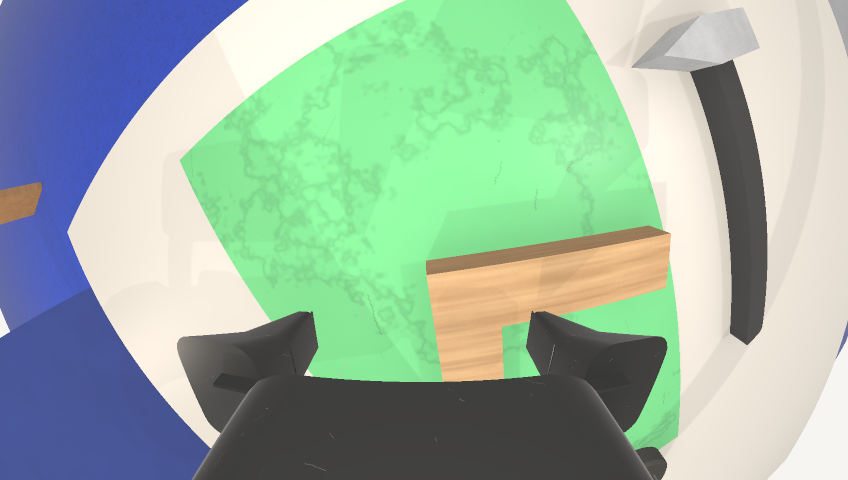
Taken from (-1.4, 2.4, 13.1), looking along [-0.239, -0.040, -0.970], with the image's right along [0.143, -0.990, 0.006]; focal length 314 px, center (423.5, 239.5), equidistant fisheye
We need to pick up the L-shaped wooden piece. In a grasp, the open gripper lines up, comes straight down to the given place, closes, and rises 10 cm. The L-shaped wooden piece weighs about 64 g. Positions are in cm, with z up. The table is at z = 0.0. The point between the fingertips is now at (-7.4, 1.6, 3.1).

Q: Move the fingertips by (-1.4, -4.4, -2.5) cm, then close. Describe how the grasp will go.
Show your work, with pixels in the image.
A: Open fingertips: (423, 341) and (582, 332)
Their height above the table: 0.6 cm
Way in: clear.
The fingers overlap it by 1.2 cm from their tips.
Width at the pads: 2.9 cm
Once gripped, the pads press on it about 5° from head-on.
Weight: about 64 g
Center of mass: (520, 337), 2.4 cm horizontally from the middle of where it's gripped
The pads can hold that.
Answer: It's held firmly, and lifts cleanly.
